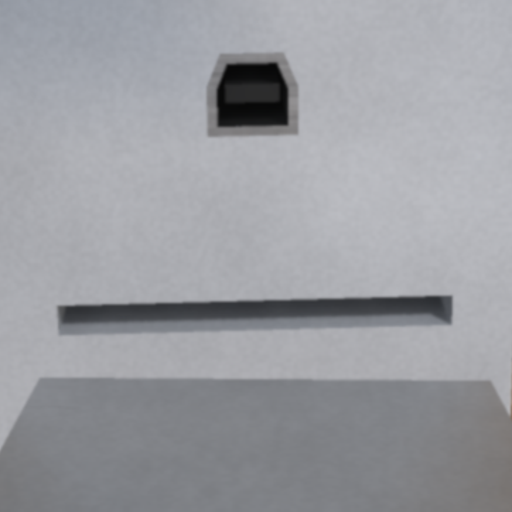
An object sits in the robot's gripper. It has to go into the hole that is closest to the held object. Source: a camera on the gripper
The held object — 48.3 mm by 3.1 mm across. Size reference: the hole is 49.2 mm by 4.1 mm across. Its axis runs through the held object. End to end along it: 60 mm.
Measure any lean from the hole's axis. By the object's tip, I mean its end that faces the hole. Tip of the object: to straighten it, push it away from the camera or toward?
Toward
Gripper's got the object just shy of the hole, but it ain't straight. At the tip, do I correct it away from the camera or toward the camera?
Toward
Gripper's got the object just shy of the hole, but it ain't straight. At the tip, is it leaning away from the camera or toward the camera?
Away
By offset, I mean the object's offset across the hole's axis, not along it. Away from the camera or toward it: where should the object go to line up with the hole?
Away from it
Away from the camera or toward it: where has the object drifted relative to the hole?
Toward it
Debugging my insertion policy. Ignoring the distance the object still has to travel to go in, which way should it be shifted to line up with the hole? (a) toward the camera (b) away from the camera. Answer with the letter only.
b
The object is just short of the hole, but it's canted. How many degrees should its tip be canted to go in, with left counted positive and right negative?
+2°
